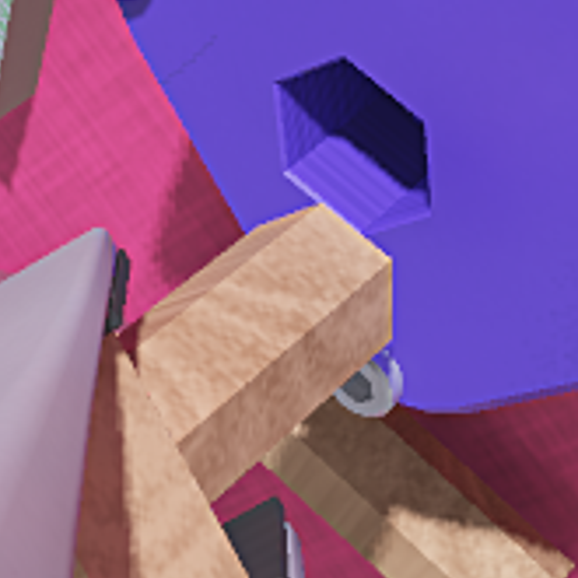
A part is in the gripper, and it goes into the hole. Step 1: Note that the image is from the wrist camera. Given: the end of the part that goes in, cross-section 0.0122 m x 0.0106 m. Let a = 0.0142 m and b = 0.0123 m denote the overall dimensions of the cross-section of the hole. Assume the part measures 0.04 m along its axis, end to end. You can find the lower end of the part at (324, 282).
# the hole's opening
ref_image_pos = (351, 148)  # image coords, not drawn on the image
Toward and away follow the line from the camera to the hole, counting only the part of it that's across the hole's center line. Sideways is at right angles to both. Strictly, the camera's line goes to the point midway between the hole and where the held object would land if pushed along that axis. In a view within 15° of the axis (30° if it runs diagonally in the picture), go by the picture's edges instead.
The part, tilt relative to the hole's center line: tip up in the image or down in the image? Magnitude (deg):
down, 1 degree

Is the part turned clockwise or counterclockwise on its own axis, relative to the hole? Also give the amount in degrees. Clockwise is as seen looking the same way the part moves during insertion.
0 degrees

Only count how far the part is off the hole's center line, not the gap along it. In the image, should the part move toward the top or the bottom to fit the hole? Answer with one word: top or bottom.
top

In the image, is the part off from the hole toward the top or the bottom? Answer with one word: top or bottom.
bottom

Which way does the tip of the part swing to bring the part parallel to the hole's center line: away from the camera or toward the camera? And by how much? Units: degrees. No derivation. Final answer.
toward, 7 degrees

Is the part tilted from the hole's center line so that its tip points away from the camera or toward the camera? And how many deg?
away, 7 degrees

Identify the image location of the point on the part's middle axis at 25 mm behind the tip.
(114, 457)

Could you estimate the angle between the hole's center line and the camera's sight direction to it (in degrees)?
46 degrees

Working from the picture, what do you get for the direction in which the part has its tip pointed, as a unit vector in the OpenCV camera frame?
[0.55, -0.45, 0.70]

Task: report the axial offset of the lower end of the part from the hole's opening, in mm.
8.8 mm

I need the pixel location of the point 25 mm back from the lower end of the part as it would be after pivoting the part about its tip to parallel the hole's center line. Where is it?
(94, 483)

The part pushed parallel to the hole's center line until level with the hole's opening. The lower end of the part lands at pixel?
(396, 219)
